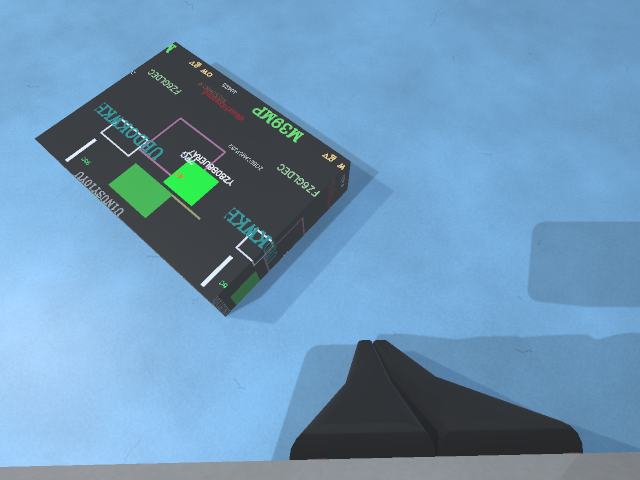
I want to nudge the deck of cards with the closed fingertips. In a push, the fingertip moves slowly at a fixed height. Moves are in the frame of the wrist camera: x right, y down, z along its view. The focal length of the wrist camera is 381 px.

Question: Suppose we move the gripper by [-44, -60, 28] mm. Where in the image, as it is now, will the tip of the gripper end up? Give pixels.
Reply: [250, 178]

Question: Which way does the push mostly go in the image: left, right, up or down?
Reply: up

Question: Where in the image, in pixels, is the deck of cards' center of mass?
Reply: [197, 165]

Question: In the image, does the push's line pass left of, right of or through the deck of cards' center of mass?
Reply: Right of it

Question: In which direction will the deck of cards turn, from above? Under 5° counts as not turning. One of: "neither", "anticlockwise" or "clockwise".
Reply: anticlockwise

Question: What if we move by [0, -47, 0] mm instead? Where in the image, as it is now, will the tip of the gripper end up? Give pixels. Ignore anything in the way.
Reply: [372, 206]
